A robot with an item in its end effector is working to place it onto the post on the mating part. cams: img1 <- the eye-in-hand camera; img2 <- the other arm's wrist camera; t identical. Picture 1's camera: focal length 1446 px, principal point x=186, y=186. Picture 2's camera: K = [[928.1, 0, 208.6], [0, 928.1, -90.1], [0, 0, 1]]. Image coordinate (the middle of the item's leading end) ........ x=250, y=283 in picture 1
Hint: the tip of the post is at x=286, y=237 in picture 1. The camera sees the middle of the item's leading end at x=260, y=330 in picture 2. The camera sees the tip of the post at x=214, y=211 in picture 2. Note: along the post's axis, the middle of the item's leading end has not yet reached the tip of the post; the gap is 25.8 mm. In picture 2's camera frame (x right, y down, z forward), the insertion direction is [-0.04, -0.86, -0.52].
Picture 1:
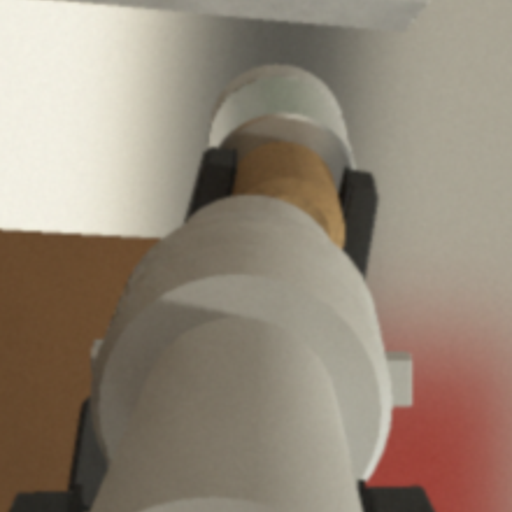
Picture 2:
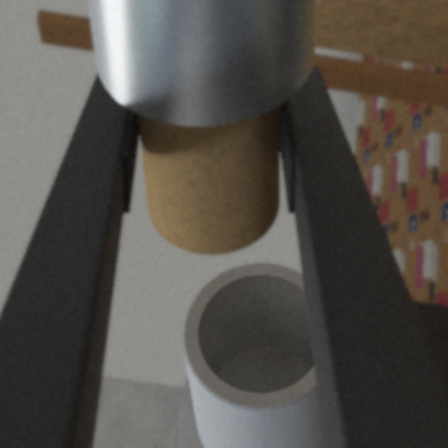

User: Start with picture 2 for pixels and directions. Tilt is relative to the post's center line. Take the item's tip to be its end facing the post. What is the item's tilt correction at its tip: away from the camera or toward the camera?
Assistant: The tip needs 4° away from the camera.

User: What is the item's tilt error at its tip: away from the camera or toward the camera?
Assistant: The tip is off by 4° toward the camera.

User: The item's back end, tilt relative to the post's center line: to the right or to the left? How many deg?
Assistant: Right, 2°

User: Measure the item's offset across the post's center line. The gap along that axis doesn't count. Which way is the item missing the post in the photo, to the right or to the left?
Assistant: It's missing it to the right.

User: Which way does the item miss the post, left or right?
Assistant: right

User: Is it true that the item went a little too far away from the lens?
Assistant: Yes

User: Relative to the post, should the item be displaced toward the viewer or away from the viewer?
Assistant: Toward the viewer

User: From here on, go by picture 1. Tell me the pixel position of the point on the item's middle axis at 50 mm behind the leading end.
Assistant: x=236, y=438

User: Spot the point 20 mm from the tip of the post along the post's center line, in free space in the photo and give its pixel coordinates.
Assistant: x=291, y=286

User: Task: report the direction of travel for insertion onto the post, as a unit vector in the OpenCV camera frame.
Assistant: [0.04, -0.27, 0.96]

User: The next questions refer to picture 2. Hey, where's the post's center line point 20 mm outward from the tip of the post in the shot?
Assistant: x=219, y=314

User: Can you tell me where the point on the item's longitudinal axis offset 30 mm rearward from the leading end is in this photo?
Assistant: x=270, y=439

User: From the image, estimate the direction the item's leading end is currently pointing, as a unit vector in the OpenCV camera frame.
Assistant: [-0.08, -0.82, -0.57]

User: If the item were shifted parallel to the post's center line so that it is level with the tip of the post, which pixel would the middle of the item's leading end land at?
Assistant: x=258, y=200

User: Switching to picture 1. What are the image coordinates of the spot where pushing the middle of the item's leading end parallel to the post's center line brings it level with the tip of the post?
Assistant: x=249, y=220
